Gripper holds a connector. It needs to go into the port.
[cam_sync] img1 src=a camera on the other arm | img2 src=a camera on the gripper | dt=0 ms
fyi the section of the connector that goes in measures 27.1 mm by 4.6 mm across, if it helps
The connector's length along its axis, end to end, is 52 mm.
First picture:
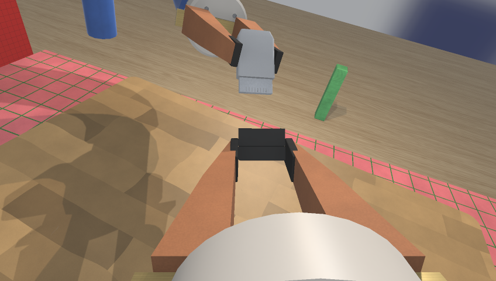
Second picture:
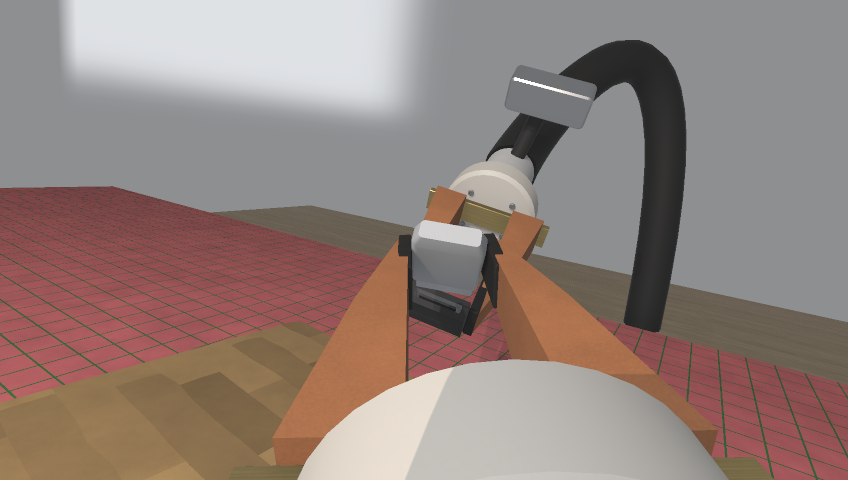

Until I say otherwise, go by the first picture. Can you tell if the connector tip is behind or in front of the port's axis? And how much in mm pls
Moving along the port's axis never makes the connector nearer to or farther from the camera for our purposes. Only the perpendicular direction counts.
Behind, 5 mm
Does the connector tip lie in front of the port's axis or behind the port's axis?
Behind
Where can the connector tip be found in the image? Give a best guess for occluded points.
(255,93)
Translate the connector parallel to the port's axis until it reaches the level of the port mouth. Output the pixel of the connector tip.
(255,130)
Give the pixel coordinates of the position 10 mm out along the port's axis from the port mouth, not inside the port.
(261,116)
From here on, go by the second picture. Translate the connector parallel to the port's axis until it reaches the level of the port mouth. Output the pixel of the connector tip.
(441,311)
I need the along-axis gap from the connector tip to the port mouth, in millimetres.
30 mm
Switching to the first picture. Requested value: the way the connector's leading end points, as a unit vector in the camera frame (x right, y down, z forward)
[0.00, 0.99, -0.13]
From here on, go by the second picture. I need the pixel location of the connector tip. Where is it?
(444,287)
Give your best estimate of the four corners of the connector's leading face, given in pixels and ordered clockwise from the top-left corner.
(417,277), (472,287), (470,296), (416,286)
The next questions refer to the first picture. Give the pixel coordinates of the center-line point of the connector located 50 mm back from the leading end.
(255,34)
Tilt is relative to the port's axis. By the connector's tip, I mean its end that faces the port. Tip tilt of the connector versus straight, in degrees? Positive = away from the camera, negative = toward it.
-2.4°
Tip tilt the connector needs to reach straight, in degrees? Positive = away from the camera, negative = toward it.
+2.4°
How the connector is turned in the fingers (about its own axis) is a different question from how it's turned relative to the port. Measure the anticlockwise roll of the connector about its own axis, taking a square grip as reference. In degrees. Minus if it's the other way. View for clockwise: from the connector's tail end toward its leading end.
-12.7
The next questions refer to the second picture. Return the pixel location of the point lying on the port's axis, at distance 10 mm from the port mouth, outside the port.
(438,292)
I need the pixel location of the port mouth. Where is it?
(437,300)
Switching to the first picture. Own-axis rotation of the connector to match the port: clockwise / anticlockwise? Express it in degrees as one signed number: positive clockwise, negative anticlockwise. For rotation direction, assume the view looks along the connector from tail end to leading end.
+11.9
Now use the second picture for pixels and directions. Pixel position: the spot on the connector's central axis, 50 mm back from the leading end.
(450,235)
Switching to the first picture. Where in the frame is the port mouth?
(261,129)
